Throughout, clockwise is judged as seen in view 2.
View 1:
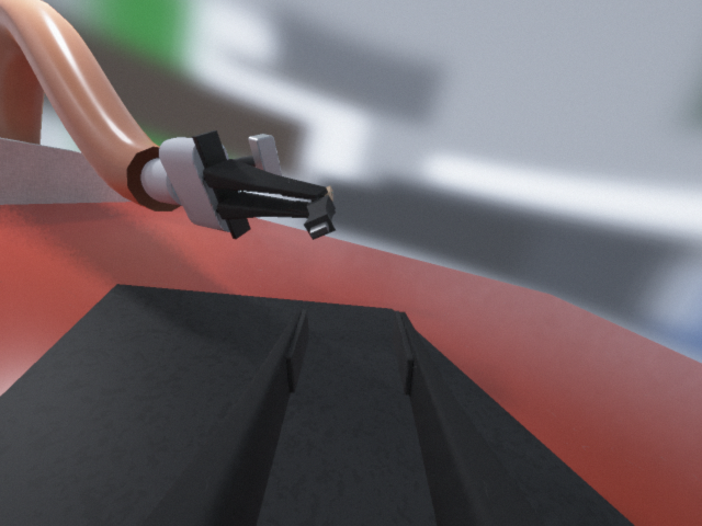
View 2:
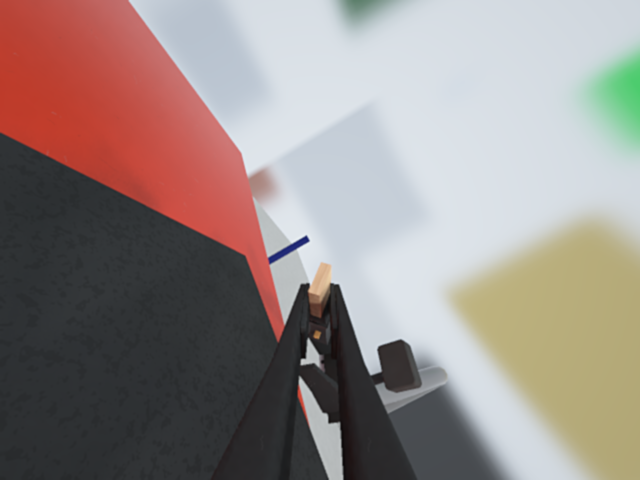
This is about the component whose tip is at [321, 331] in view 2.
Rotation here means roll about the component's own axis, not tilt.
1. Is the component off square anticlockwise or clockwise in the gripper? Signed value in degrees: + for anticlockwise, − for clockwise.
-19
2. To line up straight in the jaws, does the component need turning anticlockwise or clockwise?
anticlockwise
